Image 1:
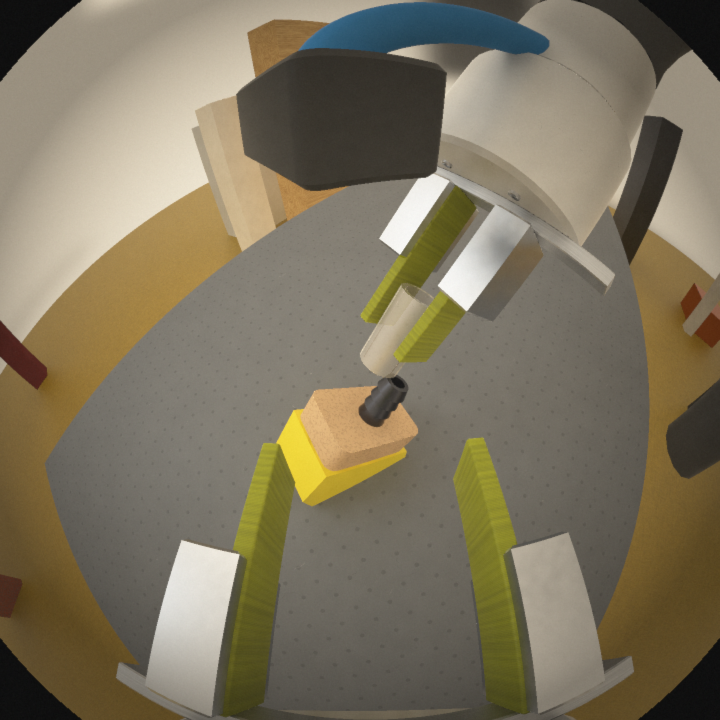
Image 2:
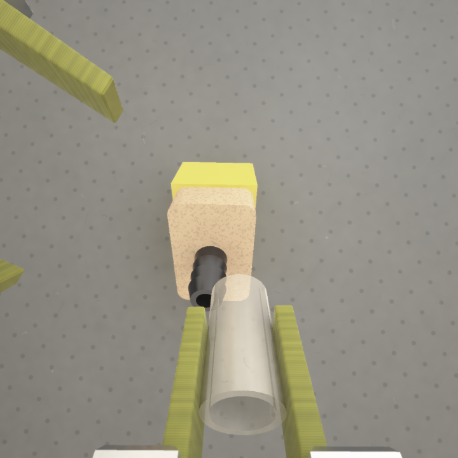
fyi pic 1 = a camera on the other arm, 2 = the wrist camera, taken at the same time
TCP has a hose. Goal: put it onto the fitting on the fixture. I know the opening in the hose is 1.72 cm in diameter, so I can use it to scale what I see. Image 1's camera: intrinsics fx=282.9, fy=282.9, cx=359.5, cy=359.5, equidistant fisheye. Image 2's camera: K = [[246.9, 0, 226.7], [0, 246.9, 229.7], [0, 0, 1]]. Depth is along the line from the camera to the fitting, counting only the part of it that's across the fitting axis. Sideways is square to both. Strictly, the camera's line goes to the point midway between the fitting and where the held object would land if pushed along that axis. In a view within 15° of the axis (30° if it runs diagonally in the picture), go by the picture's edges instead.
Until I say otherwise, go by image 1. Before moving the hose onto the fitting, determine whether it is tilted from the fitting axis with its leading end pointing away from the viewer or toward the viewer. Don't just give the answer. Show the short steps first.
If it were straight, the hose would be seen about 61° from end-on
It's seen about 59° from end-on
Its back end leans 61 - 59 = 2° toward the viewer, so its leading end points away from the viewer
Final answer: away

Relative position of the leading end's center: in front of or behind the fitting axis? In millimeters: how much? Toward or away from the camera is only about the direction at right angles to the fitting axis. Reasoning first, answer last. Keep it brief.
Image 1: leading end at [378, 362], fitting at [398, 382]
Image 2: leading end at [239, 295], fitting at [205, 300]
Let g be the gap along the axis, d the offset away from image 1's camera, and s the offset to the right in image 1
s ≈ -14.0 mm
In image 1 it looks 1.8 mm out along the axis: 0.87 g + 0.49 d + 0.03 s = 1.8
In image 2 it looks 12.9 mm across the axis (right is positive): 0.61 d - 0.79 s = 12.9
Solving: g = 0.9 mm, d = 3.0 mm
Final answer: 3.0 mm behind
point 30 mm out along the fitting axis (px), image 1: [432, 338]
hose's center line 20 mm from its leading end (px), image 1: [398, 333]
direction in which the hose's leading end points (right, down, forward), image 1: [-0.44, 0.72, 0.54]
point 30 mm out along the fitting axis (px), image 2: [197, 375]
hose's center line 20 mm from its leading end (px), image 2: [240, 338]
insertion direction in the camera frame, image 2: [0.02, -0.53, 0.84]
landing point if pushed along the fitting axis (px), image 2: [239, 293]
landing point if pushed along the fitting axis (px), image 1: [378, 363]

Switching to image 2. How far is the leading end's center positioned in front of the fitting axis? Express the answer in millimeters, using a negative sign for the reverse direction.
5.0

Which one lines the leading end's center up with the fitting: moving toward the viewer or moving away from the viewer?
away
